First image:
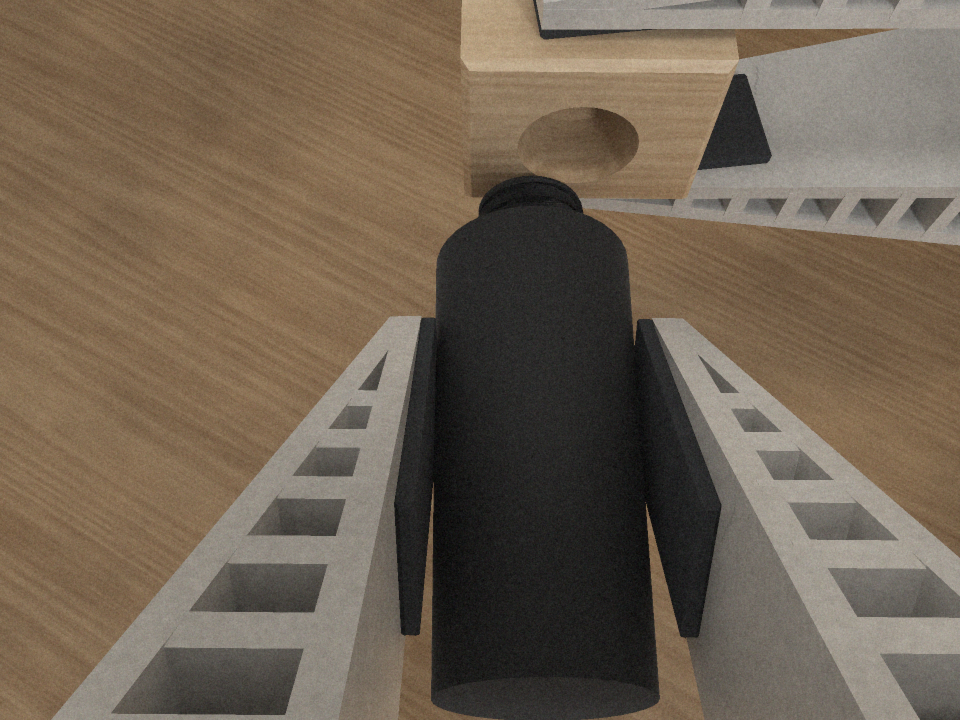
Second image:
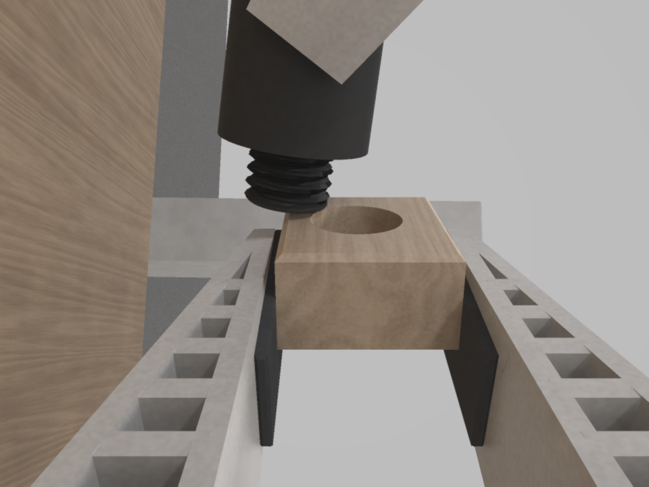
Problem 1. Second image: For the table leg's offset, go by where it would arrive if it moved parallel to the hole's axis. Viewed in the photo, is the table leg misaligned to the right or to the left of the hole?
Left
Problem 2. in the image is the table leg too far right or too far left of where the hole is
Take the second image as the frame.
too far left
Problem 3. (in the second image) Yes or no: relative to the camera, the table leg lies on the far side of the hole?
Yes
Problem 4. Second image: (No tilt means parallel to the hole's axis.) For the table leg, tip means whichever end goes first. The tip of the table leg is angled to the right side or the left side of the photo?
It is angled to the left side.
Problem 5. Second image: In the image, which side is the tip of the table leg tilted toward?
Left
